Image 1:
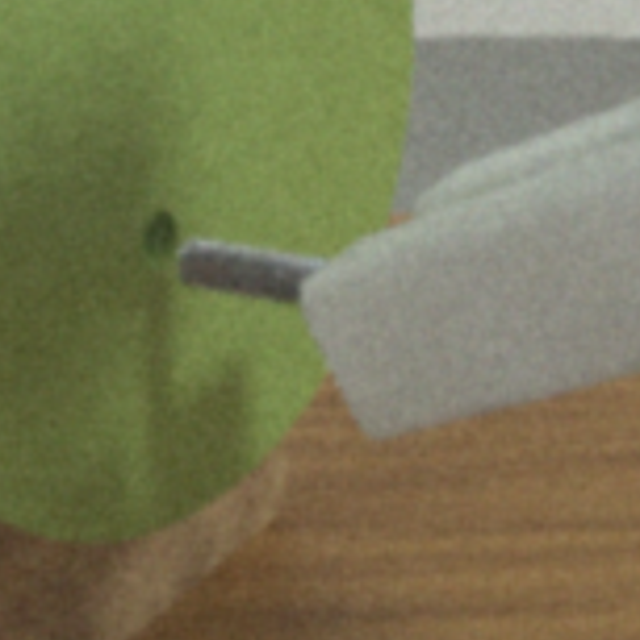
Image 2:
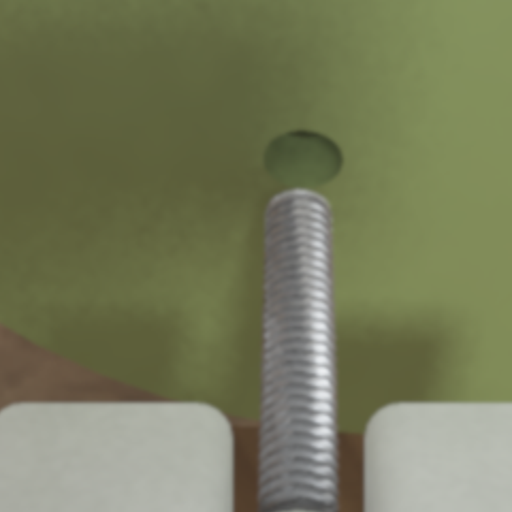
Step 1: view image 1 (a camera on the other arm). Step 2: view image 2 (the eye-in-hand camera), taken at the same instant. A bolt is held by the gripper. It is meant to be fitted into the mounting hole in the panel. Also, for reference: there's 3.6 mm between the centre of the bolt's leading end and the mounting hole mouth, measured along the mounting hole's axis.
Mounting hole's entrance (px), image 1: (161, 240)
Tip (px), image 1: (189, 262)
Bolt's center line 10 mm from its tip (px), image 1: (274, 276)
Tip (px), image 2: (298, 210)
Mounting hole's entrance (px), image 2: (303, 159)
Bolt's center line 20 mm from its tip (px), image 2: (298, 441)
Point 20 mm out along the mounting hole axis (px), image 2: (293, 377)
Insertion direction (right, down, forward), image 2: [0.03, -0.64, 0.77]
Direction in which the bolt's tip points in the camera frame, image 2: [0.00, -0.64, 0.77]
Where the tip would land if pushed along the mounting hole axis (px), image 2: (300, 176)
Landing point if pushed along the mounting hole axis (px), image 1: (161, 257)
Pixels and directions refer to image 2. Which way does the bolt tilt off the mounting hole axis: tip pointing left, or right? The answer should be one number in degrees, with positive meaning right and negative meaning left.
-2.0
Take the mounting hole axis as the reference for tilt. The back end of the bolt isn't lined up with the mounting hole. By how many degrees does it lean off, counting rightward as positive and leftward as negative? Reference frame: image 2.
+2.0°
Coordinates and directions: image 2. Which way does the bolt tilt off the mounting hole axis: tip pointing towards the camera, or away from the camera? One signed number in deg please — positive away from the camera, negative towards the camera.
-0.1
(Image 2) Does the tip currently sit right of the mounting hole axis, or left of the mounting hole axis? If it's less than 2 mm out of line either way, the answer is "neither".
neither
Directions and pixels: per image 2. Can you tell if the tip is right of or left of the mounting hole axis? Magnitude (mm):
0 mm
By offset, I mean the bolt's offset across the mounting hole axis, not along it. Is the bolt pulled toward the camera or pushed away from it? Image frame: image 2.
pushed
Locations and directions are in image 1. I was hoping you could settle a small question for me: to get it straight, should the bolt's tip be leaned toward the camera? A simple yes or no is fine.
No
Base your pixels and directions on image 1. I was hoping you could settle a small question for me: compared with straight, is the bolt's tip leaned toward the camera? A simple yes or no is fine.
Yes
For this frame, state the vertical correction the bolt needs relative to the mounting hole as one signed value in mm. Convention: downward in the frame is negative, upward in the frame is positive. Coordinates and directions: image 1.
+2 mm
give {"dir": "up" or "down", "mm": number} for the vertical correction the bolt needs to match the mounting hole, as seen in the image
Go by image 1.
{"dir": "up", "mm": 2}
